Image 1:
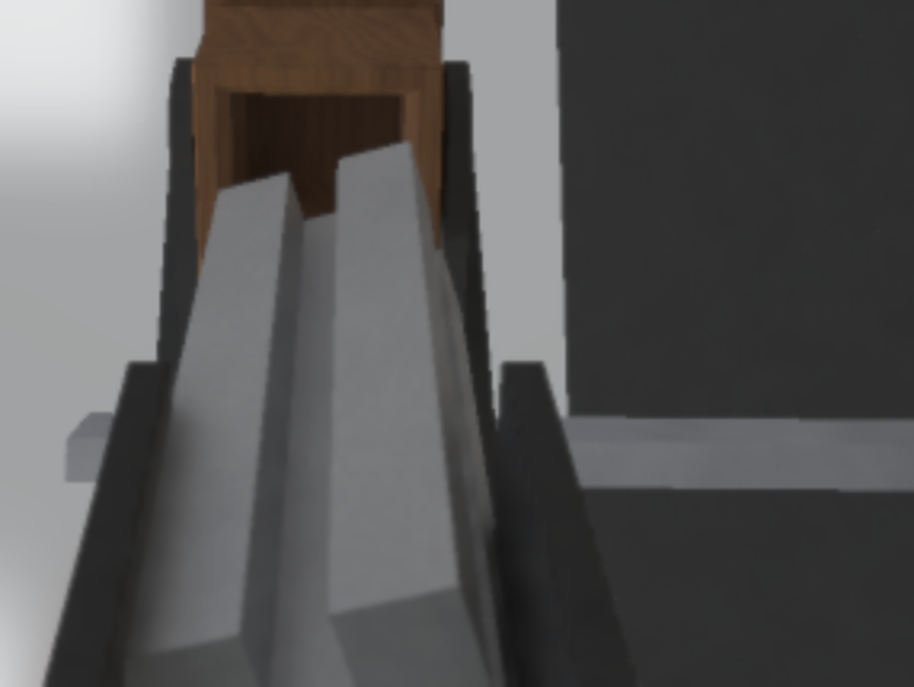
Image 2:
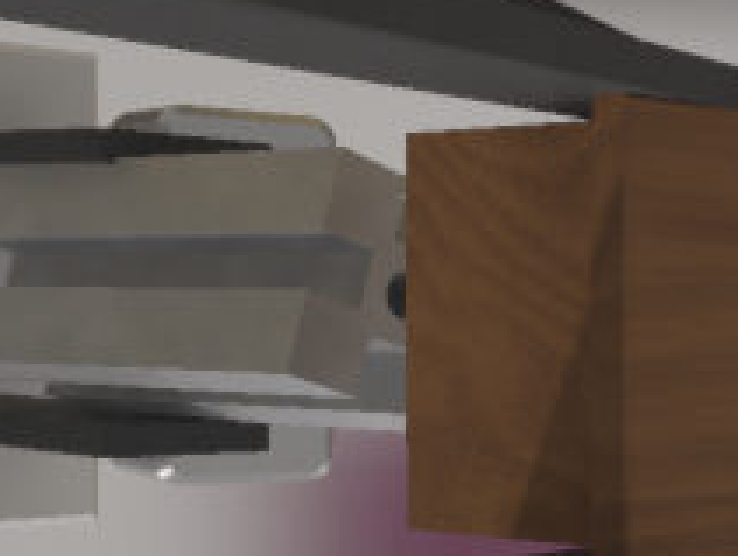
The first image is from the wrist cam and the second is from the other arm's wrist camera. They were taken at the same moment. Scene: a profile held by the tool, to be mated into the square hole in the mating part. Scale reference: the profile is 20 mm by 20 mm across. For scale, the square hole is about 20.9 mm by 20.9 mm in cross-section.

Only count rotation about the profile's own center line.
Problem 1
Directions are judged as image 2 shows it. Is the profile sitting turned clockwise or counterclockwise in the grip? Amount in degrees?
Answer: 17° clockwise

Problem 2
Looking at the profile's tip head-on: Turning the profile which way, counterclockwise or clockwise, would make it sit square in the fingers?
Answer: counterclockwise

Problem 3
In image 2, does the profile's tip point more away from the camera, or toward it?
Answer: toward

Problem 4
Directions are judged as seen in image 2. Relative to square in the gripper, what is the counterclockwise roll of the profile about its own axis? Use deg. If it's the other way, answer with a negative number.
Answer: -17
